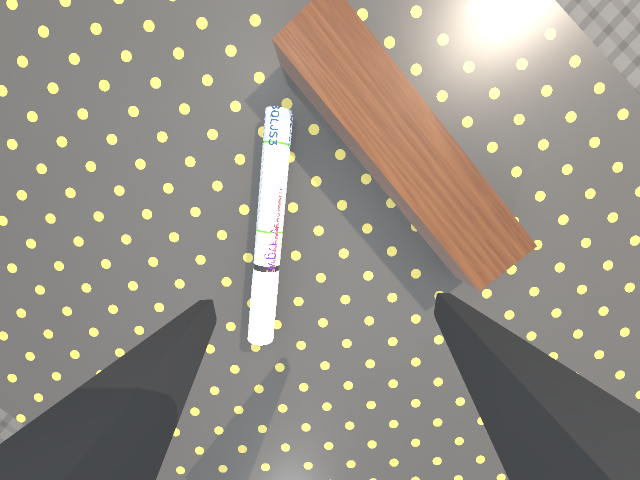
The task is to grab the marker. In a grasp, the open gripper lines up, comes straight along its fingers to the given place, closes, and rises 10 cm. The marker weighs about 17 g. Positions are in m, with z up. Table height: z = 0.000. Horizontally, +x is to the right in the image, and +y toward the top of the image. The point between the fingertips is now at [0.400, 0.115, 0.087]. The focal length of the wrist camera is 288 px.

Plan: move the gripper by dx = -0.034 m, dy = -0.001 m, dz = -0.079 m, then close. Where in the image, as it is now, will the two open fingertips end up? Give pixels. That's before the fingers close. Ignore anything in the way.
[206, 262] and [329, 259]

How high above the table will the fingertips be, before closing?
0.009 m

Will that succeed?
Yes.

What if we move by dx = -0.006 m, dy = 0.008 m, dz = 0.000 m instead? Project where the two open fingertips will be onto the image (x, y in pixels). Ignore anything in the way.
[195, 287] and [418, 281]

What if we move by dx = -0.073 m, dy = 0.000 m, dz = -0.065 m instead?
[129, 265] and [262, 261]

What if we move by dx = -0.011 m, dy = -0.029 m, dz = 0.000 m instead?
[189, 386] and [400, 380]

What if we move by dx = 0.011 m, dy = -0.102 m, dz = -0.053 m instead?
[277, 443] and [409, 440]

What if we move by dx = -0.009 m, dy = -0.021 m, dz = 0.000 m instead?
[192, 365] and [405, 359]

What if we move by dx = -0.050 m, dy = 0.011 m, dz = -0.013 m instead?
[97, 268] and [293, 262]

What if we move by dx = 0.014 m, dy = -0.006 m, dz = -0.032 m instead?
[270, 296] and [436, 292]

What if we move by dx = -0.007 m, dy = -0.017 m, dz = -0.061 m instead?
[243, 296] and [378, 292]
